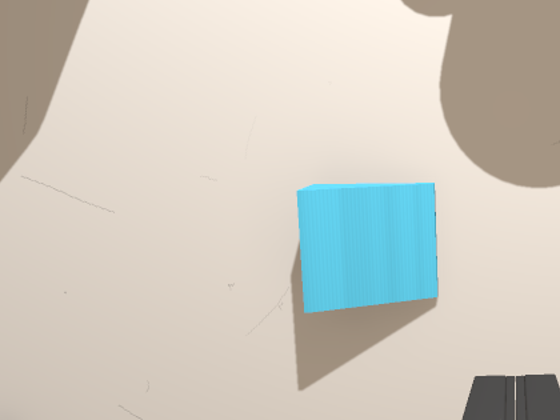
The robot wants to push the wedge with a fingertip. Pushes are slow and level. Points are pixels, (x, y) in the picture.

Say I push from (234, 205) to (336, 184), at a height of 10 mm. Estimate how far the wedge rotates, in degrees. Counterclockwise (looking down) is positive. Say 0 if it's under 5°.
-37

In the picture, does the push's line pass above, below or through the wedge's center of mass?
Above it

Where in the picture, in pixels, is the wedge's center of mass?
(357, 244)
